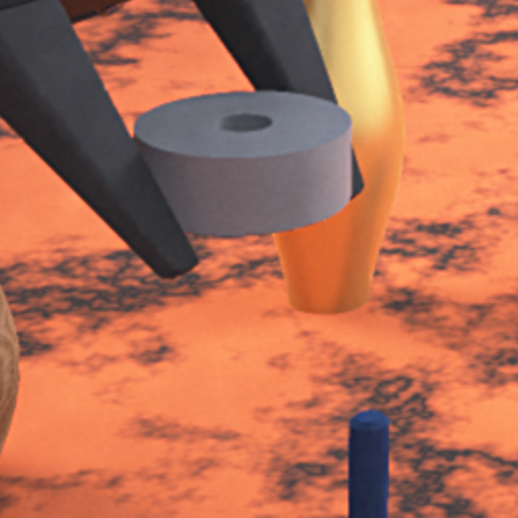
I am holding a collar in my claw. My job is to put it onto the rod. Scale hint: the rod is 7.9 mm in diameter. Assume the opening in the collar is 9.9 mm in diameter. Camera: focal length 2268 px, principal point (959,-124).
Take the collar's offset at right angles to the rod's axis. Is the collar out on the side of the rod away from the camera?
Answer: No

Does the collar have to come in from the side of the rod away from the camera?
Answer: No

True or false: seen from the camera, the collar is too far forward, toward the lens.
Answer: True

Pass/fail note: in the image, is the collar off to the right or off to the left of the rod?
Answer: Off to the left
